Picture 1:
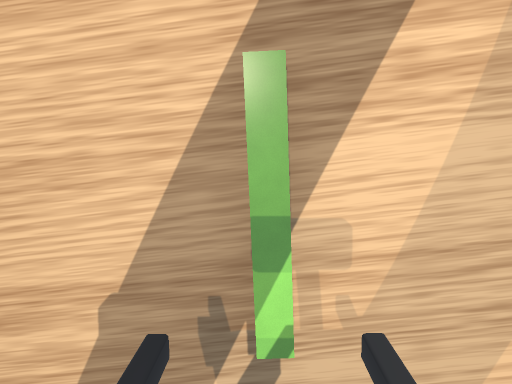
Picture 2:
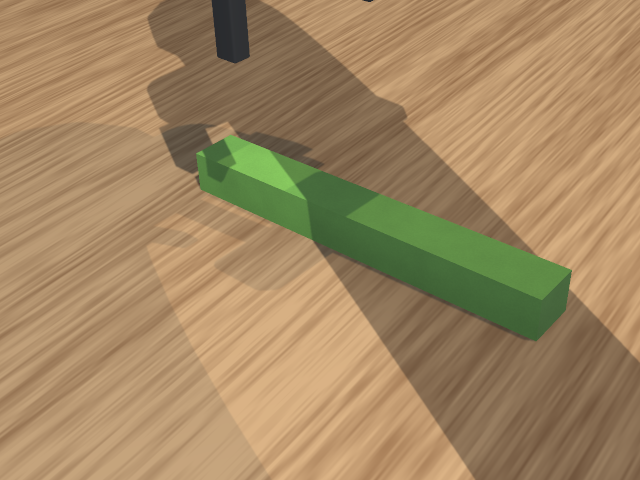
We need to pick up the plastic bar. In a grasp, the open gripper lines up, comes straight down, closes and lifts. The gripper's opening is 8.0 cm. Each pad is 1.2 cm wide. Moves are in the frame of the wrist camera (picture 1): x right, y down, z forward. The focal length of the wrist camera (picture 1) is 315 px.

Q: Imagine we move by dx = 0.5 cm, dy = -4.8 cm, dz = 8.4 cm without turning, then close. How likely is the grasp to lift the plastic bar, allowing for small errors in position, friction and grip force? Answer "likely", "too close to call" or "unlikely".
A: likely

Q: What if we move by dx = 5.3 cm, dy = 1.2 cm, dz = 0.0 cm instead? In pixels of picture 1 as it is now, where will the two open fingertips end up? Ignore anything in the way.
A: (294, 375) and (487, 375)

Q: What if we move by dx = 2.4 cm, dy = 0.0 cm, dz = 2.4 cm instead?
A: (231, 322) and (393, 322)

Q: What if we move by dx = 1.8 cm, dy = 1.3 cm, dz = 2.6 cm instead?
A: (219, 346) and (379, 345)

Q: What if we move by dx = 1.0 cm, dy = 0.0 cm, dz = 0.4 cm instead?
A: (193, 341) and (380, 341)
